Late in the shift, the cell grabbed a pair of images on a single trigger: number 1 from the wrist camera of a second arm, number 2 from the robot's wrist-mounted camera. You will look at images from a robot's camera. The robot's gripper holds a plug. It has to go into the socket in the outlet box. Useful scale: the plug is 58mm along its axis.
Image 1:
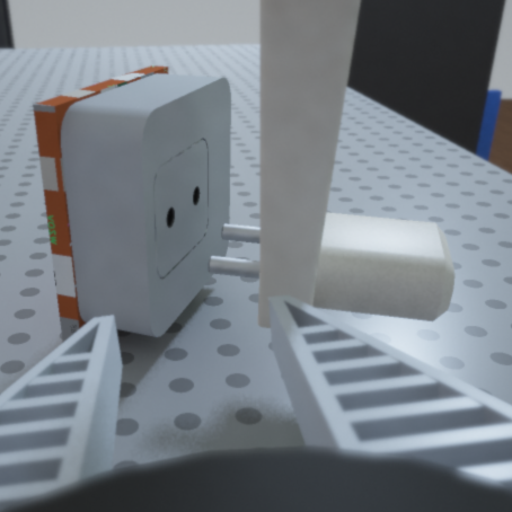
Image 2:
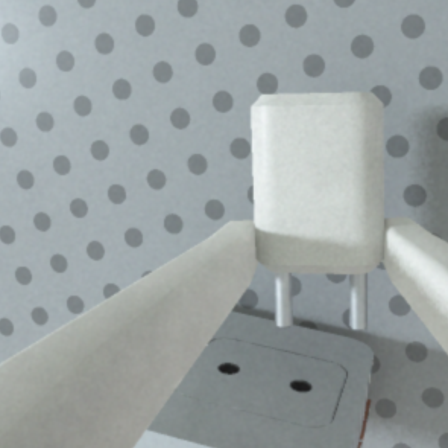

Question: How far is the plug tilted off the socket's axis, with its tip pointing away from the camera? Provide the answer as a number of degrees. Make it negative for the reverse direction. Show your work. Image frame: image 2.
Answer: If it were straight, the plug would be seen about 65° from end-on
It's seen about 69° from end-on
Its back end leans 69 - 65 = 4° away from the camera, so its tip points toward the camera
=> -4
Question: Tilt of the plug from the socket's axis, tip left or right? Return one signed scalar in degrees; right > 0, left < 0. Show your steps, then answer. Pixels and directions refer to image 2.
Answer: Tip at (321, 326)
50 mm back along its center line: (317, 128)
If it were straight, that would be at (349, 130)
The difference has a component of 32.2 px left
At about 4.15 px/mm, that's 32.2 / 4.15 = 7.8 mm
Its back end leans asin(7.8 / 50) = 9° that way, so its tip points right
=> 9
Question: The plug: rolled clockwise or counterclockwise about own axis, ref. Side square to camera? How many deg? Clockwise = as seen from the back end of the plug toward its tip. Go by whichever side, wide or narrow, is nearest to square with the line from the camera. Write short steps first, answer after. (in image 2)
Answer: Across its tip, its midline runs from (276, 325) to (367, 328)
Square to the camera, that would run from (275, 327) to (367, 325)
So it's rolled about 8° clockwise
=> 8° clockwise
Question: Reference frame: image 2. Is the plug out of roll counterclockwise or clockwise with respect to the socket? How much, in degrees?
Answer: 4° counterclockwise
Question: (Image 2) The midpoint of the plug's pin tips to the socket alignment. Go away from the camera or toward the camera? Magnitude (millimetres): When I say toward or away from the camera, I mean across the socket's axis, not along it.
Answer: 3.5 mm toward
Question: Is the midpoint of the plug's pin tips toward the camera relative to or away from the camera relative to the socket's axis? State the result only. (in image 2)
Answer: away
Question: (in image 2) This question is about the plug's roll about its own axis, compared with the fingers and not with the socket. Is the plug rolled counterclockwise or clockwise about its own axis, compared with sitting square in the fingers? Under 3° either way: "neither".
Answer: clockwise
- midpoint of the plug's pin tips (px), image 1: (216, 247)
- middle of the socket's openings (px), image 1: (184, 206)
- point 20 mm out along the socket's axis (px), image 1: (252, 214)
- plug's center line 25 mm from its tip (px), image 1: (311, 257)
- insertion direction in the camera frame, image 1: [-0.94, -0.16, 0.31]
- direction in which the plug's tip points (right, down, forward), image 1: [-0.98, -0.12, 0.15]
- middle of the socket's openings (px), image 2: (264, 377)
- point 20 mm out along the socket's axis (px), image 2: (274, 302)
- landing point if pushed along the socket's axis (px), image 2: (314, 376)
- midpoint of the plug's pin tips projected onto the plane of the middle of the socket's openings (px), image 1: (168, 240)
